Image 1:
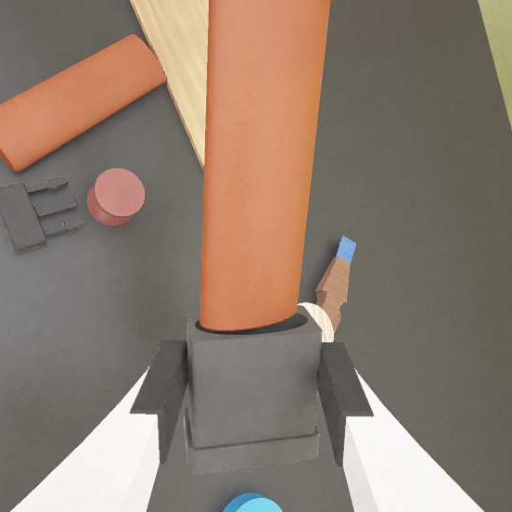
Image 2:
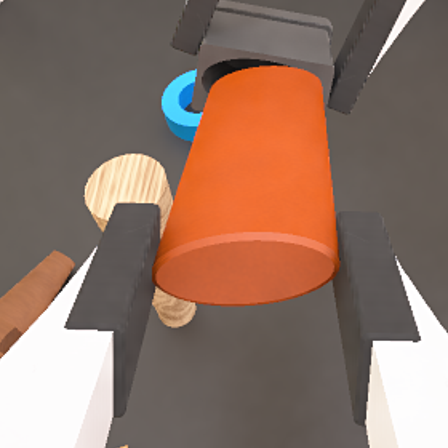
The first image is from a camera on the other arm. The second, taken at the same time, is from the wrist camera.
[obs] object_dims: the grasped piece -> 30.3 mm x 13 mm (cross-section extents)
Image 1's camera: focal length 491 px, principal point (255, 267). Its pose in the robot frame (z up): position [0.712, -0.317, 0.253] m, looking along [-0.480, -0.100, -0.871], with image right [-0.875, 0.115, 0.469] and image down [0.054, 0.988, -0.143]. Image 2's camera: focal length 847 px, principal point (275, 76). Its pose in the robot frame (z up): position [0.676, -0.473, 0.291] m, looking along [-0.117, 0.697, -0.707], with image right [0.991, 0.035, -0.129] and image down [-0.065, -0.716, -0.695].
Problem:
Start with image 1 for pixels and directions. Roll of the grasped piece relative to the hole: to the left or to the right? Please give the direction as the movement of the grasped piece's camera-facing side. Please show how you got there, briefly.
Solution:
Across its tip, its midline runs from (205, 327) to (291, 311)
Matched to the hole, that would run from (201, 320) to (296, 316)
So it's rolled about 15° to the right
Answer: Right

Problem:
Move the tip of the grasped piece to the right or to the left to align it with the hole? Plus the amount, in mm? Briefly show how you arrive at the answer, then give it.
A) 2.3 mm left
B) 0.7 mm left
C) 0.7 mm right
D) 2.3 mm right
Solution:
Tip at (250, 318), hole at (252, 321)
Gap along the axis ≈ 1.2 mm
Pushed straight in, it lands at (249, 322)
Its miss has a component of 2.5 px to the left
Scale that way ≈ 3.48 px/mm
Offset = 2.5 / 3.48 = 0.7 mm
Answer: C

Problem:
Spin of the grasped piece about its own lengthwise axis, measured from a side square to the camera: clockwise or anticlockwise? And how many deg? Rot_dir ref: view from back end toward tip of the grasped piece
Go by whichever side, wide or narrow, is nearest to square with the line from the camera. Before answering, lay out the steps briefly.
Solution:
Across its tip, its midline runs from (205, 327) to (291, 311)
Square to the camera, that would run from (201, 315) to (298, 322)
So it's rolled about 29° anticlockwise
Answer: 29 degrees anticlockwise

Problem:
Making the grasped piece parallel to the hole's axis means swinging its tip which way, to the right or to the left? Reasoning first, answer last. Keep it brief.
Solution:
Tip at (250, 318)
50 mm back along its center line: (262, 140)
If it were straight, that would be at (254, 138)
The difference has a component of 7.9 px to the right
At about 3.99 px/mm, that's 7.9 / 3.99 = 2.0 mm
Its back end leans asin(2.0 / 50) = 2° that way, so its tip points to the left
Answer: Right

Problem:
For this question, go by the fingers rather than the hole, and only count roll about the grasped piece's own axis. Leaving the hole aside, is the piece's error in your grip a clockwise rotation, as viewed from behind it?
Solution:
No

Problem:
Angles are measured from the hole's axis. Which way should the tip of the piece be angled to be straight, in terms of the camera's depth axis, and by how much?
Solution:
Toward the camera, 3°

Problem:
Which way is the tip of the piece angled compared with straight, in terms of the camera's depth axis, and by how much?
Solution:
Away from the camera, 3°
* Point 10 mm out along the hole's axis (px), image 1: (253, 289)
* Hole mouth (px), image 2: (262, 88)
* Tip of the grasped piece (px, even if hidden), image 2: (265, 88)
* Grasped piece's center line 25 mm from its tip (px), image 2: (262, 118)
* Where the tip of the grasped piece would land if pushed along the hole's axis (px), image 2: (265, 86)

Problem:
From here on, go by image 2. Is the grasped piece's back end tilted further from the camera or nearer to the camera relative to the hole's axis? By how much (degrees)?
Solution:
3 degrees nearer

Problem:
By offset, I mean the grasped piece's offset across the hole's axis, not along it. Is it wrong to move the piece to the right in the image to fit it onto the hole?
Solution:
Yes

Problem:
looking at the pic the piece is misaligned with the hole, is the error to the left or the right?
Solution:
to the right
